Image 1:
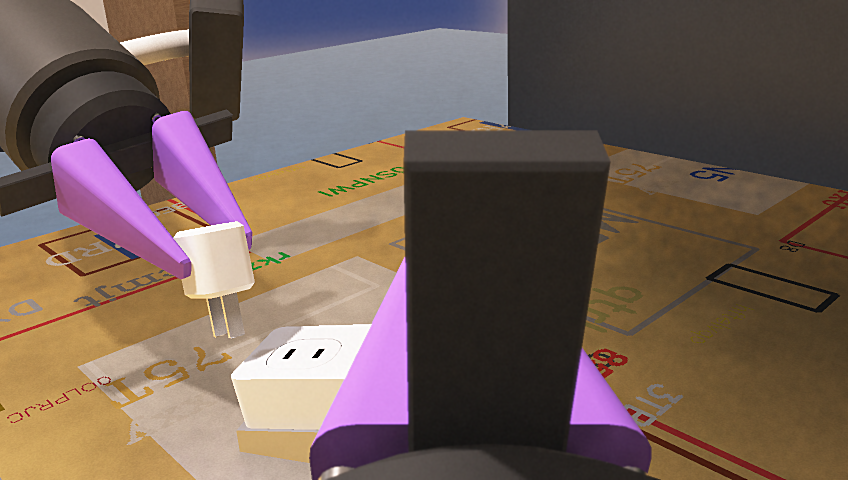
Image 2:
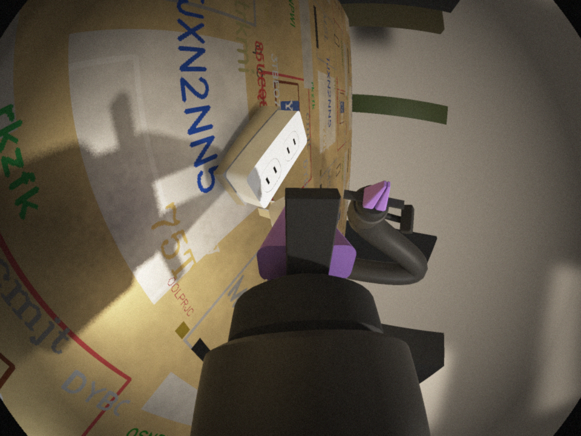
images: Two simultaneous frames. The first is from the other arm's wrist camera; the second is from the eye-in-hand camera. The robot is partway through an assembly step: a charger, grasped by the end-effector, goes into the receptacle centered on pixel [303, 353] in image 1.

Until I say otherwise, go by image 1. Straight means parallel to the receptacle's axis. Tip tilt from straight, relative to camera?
15° toward the camera.

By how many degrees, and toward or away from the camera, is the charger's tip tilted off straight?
15 degrees, toward the camera.

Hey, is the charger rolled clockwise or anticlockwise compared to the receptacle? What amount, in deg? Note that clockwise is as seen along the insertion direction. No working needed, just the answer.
29° clockwise

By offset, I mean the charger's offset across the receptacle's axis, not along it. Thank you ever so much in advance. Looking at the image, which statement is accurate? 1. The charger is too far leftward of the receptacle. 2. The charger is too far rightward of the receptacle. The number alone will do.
1

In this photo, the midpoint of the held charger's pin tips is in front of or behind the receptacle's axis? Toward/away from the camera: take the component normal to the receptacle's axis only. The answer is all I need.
behind

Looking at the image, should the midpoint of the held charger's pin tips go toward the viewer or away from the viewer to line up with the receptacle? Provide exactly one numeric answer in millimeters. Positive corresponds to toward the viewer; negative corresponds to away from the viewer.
+14.0

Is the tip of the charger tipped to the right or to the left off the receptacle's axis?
left

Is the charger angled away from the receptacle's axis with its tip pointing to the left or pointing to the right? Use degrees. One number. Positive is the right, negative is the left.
-5
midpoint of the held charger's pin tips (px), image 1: (229, 336)
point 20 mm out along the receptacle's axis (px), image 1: (291, 307)
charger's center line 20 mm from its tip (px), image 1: (219, 286)
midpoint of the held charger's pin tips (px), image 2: (265, 207)
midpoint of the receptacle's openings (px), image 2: (271, 175)
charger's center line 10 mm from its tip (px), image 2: (274, 210)
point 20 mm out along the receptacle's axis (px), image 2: (292, 180)
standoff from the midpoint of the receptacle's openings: 10.1 mm
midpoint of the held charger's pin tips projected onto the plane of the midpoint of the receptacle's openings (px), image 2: (255, 204)
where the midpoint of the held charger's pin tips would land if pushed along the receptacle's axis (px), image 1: (236, 358)

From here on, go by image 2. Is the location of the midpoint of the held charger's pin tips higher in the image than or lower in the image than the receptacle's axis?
lower
